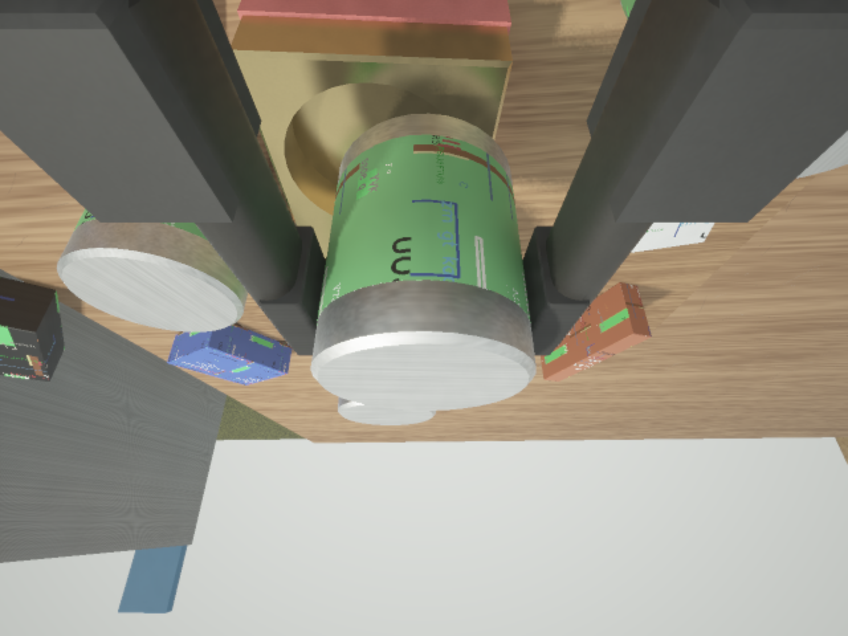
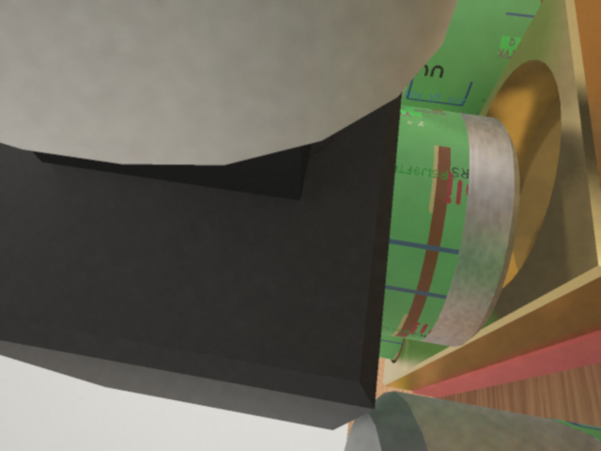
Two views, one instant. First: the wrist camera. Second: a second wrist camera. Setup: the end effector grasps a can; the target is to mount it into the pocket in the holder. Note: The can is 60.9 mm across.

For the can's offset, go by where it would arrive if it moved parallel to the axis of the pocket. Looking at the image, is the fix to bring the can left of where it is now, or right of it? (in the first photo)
The fix is to bring it left.
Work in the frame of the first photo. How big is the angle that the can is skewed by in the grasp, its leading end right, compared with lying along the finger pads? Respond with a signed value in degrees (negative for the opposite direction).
0
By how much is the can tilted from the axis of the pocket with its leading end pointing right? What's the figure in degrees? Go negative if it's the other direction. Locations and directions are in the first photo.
0
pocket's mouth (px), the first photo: (376, 169)
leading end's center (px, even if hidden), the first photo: (424, 187)
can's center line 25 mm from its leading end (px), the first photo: (424, 242)
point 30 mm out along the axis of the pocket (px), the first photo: (371, 234)
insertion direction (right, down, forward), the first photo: [0.00, -0.89, 0.46]
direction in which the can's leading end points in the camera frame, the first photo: [0.01, -0.89, 0.46]
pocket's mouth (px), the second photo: (499, 180)
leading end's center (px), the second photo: (472, 233)
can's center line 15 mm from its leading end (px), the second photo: (416, 224)
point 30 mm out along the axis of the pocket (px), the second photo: (393, 165)
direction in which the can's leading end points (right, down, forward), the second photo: [0.98, 0.16, -0.08]
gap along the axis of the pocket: 0.0074 m
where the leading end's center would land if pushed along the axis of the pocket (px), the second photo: (499, 237)
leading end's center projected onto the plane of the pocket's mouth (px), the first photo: (424, 172)
